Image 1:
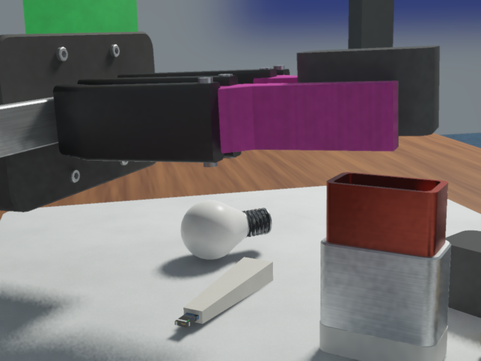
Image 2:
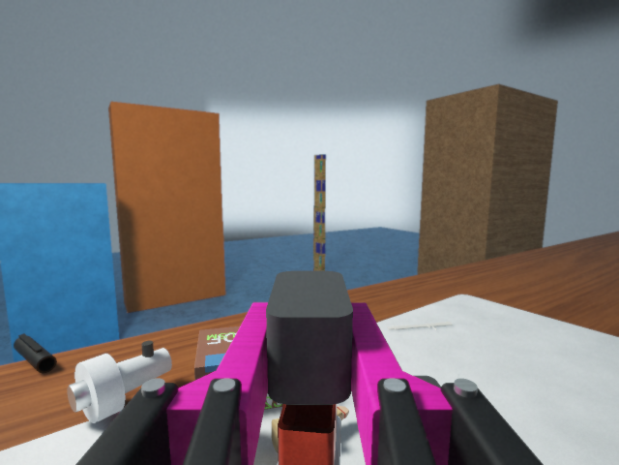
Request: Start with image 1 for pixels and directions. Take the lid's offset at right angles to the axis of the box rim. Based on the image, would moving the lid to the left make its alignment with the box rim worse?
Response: Yes
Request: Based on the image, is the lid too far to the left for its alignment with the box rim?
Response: Yes
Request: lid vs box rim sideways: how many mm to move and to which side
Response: 6.2 mm, right
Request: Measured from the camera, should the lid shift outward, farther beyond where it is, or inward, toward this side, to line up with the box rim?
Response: Inward
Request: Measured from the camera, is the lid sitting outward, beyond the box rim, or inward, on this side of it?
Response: Outward
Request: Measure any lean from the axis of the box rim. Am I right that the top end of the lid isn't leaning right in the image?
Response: Yes
